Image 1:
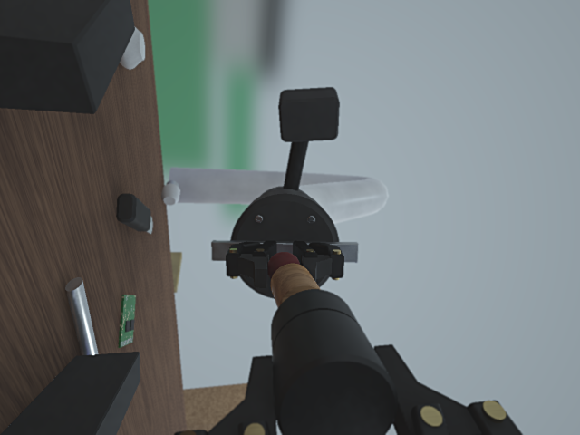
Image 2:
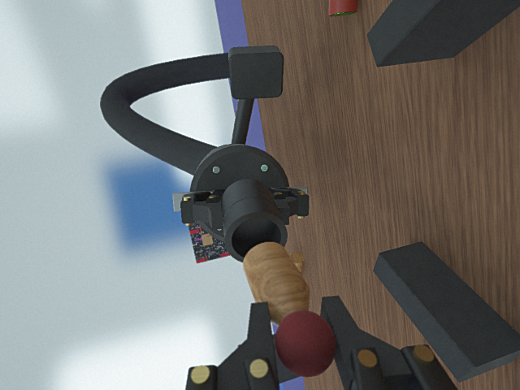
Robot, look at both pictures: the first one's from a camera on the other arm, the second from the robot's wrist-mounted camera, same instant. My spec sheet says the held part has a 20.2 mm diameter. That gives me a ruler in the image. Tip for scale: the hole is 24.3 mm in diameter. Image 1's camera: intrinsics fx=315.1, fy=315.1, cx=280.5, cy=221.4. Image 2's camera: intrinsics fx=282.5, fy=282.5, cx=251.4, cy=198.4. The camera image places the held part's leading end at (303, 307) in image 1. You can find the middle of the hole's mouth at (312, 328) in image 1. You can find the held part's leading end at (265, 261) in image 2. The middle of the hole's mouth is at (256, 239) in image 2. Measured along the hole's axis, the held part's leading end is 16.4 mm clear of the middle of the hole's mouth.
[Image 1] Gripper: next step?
Tilt the held part's tail end 6° right and 5° away from the camera, pivoting on its leading end. Then push it straight in.
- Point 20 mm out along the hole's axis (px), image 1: (305, 303)
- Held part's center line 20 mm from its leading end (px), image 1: (292, 285)
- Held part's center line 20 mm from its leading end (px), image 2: (281, 294)
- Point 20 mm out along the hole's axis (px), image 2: (263, 267)
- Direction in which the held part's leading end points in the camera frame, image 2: [-0.25, -0.41, 0.88]
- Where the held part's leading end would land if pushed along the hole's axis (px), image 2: (259, 238)
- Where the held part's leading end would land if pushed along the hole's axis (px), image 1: (309, 328)
